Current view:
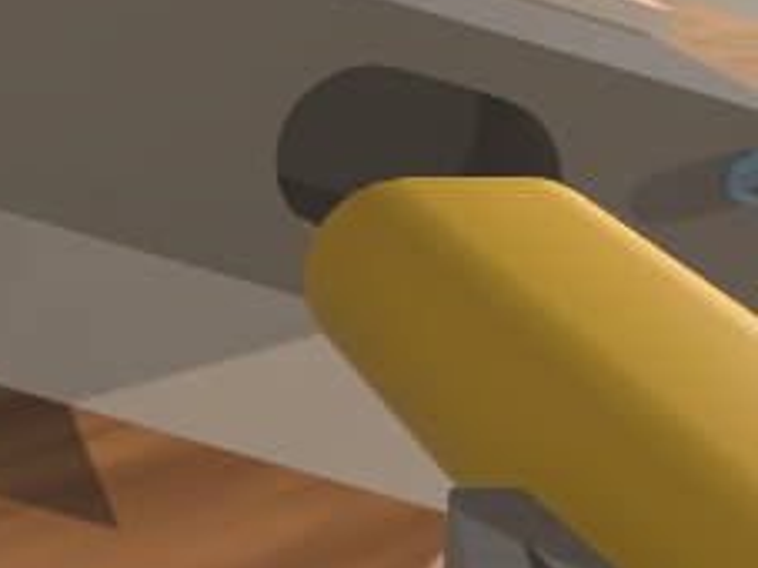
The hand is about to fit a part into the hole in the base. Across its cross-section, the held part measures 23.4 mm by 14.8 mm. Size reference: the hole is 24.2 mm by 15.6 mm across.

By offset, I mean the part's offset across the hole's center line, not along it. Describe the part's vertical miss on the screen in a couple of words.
Too far down

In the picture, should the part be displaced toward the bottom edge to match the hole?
No

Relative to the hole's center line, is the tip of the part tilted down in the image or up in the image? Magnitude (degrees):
0°

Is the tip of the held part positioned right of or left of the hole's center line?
Left

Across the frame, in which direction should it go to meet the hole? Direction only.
right

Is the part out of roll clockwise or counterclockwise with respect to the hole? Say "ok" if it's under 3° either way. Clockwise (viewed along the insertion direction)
Counterclockwise

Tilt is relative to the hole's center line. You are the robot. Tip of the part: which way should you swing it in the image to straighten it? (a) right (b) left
a

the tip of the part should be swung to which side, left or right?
right

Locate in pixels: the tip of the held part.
(458, 271)

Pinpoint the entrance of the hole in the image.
(418, 170)

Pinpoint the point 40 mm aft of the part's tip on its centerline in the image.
(711, 496)

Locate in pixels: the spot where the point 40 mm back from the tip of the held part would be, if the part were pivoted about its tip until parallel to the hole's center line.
(687, 495)

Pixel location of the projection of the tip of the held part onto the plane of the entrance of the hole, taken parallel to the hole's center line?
(388, 203)
